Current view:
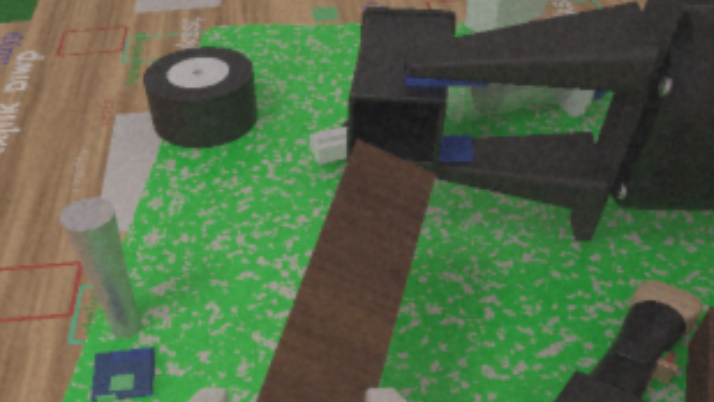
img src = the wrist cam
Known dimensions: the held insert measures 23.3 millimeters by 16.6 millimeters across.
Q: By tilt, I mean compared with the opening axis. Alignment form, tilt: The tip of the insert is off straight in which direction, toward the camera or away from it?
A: The tip is off straight by 4° toward the camera.
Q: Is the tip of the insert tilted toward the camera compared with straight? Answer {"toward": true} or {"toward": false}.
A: {"toward": true}
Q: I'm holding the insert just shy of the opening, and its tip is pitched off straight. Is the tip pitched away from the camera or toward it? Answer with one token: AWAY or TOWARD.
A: TOWARD
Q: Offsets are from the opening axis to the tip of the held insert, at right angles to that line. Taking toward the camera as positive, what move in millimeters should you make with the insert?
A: -5.0 mm
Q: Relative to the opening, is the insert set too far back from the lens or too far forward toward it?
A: Too far forward toward the lens, 5.0 mm.
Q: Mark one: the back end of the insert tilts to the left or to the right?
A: left
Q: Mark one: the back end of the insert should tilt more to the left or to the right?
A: right
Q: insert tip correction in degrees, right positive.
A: -7
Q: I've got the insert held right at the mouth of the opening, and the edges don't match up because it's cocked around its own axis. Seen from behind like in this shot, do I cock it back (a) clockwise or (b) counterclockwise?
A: b
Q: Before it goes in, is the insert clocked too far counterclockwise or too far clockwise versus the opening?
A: clockwise
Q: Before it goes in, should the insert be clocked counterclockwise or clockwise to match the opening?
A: counterclockwise
